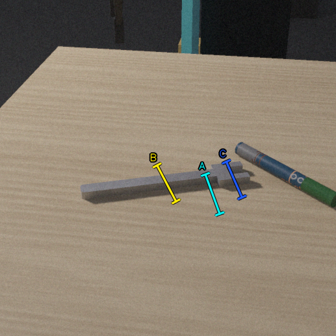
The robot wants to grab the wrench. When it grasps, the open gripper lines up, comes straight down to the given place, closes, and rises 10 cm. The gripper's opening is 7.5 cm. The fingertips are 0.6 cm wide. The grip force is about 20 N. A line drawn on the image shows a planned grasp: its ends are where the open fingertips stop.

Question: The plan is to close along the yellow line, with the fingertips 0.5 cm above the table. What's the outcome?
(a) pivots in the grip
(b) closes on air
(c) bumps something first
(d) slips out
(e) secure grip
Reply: e
